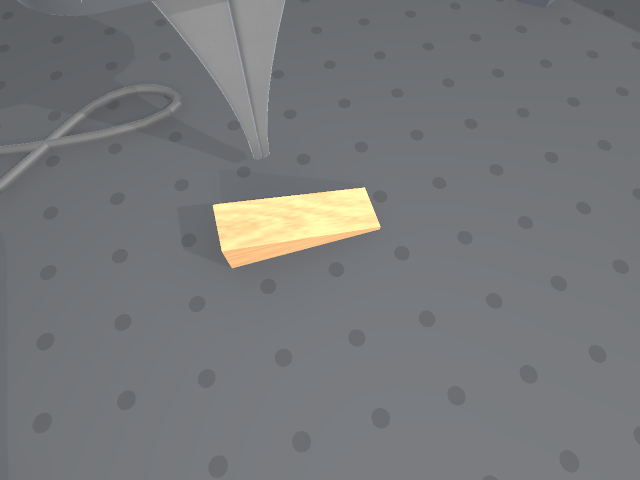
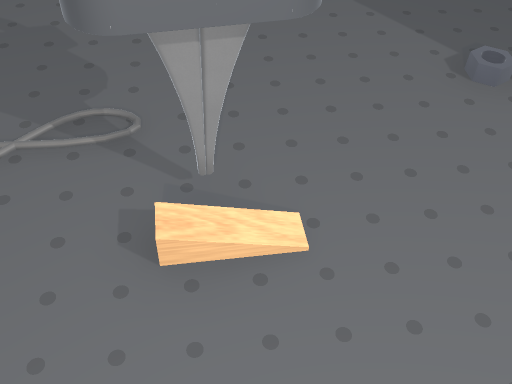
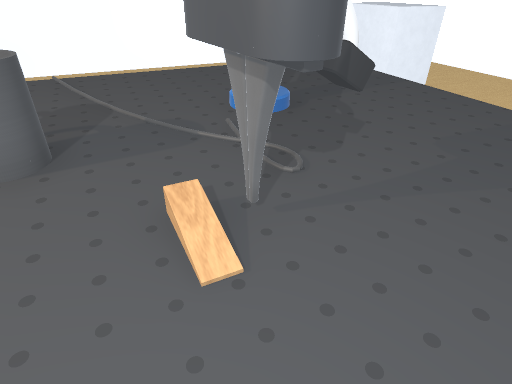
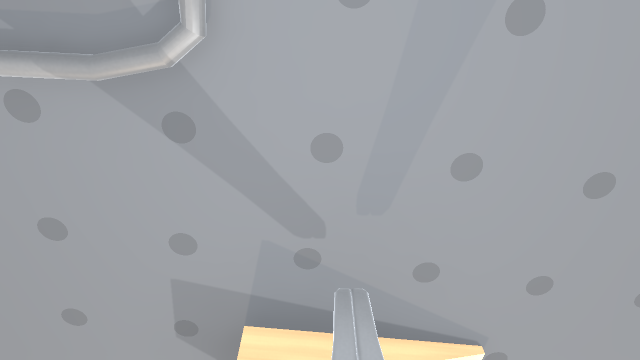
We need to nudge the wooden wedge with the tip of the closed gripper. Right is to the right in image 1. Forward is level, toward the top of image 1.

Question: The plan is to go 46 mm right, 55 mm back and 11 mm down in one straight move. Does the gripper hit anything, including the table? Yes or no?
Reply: Yes
